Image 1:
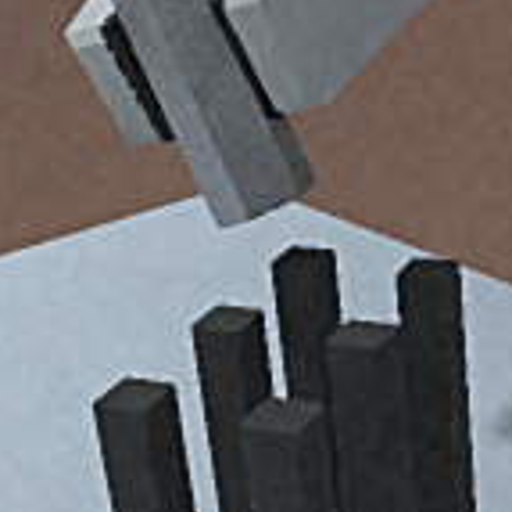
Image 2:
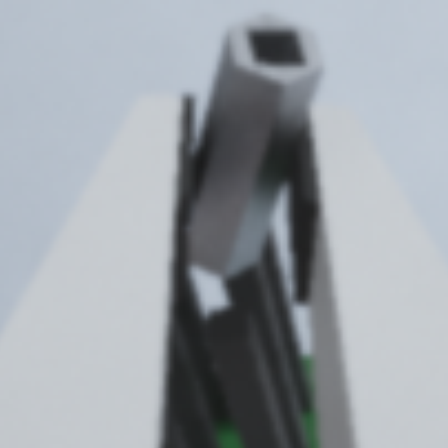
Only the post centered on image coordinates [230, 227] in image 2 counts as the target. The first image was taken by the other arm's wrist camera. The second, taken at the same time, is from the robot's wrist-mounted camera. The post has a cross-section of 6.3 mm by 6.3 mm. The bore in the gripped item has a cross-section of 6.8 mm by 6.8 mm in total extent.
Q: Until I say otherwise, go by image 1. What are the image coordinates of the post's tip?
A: (227,318)
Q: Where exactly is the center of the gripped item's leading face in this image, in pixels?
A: (268,206)
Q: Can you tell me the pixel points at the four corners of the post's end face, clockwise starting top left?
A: (188,326), (217,304), (265,309), (237,332)
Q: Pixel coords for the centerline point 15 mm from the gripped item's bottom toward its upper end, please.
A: (215,89)
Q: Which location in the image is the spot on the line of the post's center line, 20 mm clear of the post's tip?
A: (203,150)
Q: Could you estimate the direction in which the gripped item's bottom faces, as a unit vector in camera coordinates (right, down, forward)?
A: [0.38, 0.89, 0.23]
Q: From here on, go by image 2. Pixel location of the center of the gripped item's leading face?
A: (215,245)
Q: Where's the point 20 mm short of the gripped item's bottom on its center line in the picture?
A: (243,153)
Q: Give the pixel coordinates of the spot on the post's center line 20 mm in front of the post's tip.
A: (206,137)
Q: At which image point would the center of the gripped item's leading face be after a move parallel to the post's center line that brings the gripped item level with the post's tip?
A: (227,284)
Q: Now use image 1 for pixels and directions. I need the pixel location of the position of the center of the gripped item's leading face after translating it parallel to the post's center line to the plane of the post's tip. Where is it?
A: (277,279)
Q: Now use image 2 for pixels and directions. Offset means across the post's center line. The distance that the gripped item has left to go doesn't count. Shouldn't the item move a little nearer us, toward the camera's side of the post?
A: No
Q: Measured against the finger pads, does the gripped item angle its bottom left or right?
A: left
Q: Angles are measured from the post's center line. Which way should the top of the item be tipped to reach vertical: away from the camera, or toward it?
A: away
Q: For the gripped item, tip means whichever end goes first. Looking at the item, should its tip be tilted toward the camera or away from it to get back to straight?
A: toward
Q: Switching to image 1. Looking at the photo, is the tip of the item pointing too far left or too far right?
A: It's pointing too far right.
